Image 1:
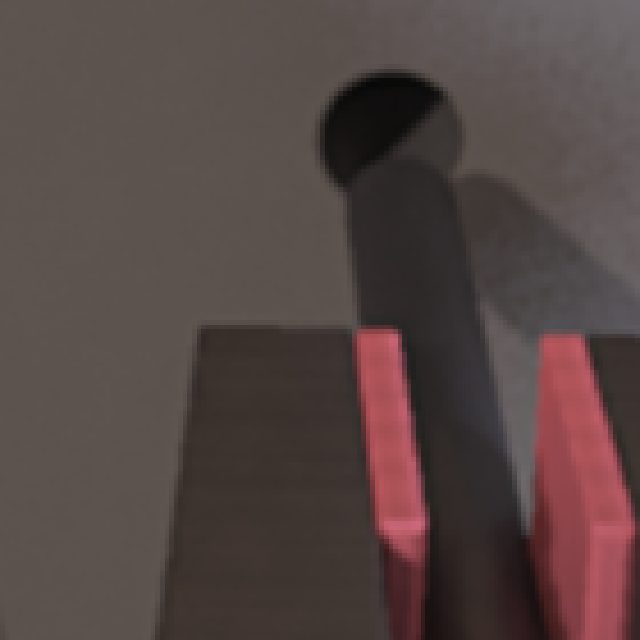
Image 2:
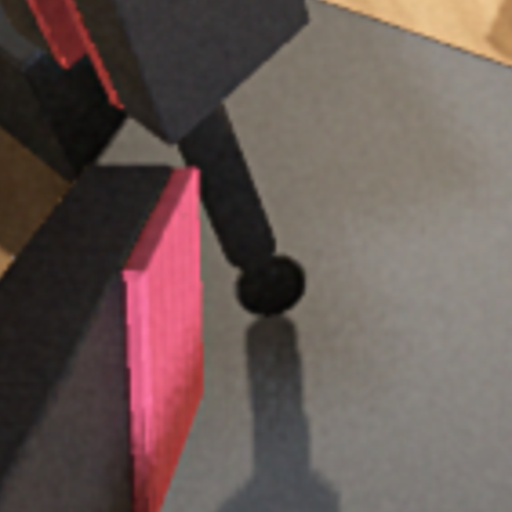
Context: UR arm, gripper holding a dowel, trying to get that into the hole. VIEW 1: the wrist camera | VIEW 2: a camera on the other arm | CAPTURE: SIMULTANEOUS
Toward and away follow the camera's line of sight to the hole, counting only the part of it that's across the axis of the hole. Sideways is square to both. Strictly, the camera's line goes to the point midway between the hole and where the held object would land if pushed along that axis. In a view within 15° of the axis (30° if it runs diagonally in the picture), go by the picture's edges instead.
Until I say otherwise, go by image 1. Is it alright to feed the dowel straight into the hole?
Yes. It's lined up and straight, so guide it straight in.
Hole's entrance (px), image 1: [391, 141]
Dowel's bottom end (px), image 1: [400, 208]
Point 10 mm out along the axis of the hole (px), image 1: [404, 214]
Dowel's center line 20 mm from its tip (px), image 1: [429, 380]
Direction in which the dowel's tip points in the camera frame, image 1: [-0.05, -0.32, 0.95]
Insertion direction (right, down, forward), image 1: [-0.05, -0.32, 0.95]
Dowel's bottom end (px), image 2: [250, 248]
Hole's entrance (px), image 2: [270, 285]
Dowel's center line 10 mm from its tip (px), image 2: [227, 192]
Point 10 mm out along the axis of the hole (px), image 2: [249, 232]
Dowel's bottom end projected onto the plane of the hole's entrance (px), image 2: [266, 288]
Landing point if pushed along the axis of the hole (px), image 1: [391, 152]
